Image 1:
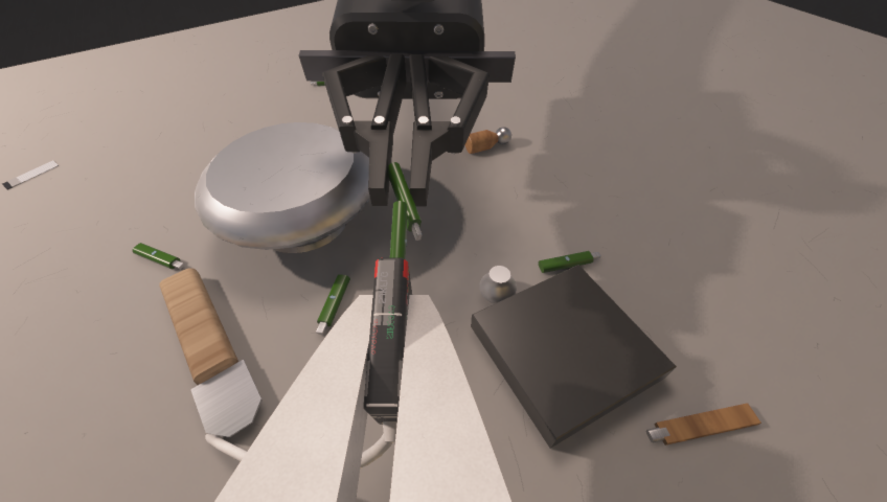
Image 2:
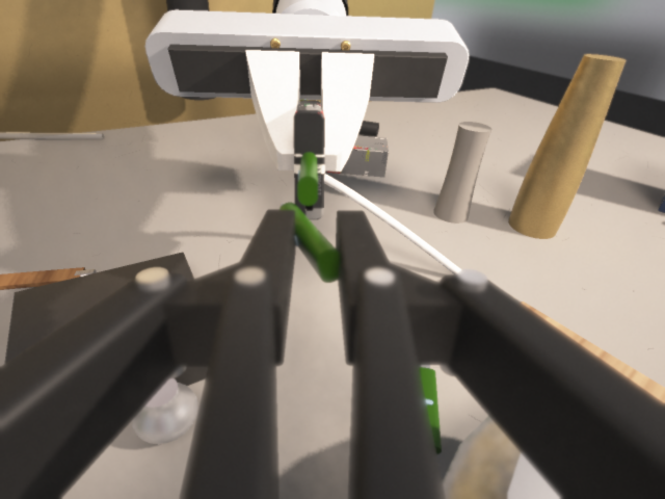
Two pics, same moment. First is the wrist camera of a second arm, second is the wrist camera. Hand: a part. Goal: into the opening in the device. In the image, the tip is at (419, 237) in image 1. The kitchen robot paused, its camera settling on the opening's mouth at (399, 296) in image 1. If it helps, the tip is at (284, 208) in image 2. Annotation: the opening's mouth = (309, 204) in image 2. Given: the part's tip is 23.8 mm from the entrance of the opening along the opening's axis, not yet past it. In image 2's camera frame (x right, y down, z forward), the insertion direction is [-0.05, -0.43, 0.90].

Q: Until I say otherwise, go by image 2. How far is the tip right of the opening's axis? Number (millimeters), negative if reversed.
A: -8.1
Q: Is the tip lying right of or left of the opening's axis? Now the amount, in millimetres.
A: Left, 8.1 mm
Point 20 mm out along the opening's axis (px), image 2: (308, 224)
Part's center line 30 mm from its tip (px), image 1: (399, 184)
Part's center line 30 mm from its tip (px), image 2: (316, 248)
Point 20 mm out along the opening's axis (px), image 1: (401, 253)
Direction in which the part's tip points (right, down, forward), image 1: [0.32, 0.82, -0.47]
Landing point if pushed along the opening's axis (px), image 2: (288, 187)
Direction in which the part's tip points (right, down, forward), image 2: [-0.36, -0.41, 0.84]
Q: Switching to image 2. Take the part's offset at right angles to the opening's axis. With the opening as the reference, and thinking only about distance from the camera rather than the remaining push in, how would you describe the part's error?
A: Closer to the camera than the target
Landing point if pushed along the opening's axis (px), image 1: (417, 290)
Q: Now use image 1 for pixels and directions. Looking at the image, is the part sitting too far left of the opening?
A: No
